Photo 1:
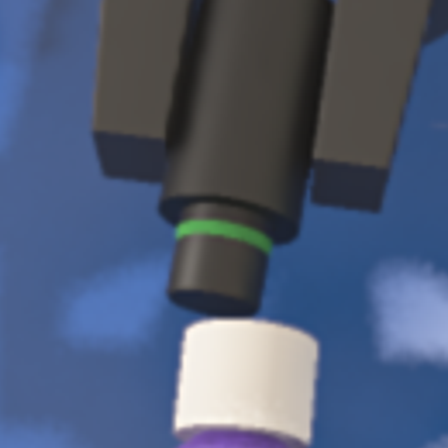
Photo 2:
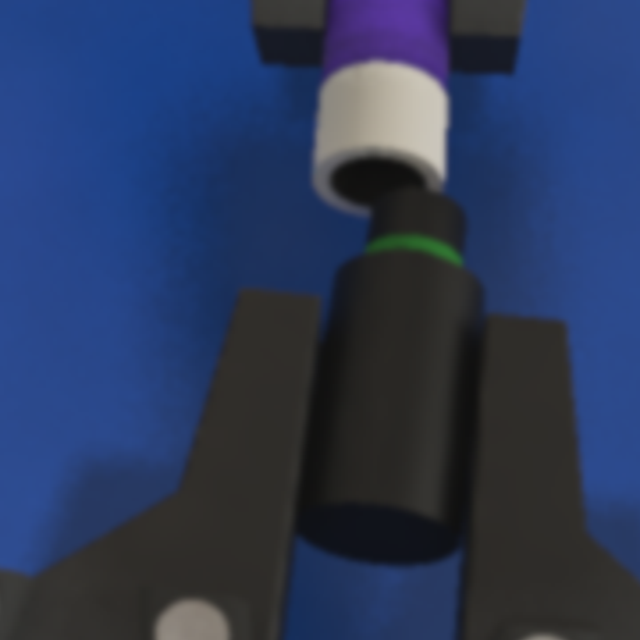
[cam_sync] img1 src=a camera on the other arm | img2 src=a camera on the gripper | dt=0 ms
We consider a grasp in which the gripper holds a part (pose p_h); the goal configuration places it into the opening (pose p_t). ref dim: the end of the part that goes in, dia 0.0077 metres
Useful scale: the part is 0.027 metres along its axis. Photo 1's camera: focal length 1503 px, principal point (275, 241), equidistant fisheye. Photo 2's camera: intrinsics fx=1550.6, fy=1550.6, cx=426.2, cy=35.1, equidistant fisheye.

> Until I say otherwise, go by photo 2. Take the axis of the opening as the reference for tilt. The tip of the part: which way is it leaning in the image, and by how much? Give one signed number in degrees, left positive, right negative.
-4°
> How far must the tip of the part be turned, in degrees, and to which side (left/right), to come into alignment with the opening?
4 degrees, left
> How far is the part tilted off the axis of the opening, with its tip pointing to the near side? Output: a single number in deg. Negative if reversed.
-2
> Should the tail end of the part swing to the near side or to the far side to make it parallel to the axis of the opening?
far side
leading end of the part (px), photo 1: (212, 304)
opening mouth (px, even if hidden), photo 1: (251, 341)
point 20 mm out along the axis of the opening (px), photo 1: (275, 111)
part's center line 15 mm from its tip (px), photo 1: (245, 132)
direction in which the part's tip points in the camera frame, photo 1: [-0.17, 0.93, -0.32]
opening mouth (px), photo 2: (377, 183)
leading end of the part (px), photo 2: (419, 214)
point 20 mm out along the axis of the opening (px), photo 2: (363, 413)
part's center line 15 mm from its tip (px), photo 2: (396, 383)
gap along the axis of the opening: 2.7 mm
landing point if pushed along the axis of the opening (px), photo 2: (420, 185)
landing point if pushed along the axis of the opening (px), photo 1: (208, 336)
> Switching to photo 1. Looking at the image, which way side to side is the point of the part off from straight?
Left
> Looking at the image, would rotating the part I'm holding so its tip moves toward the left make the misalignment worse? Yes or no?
Yes
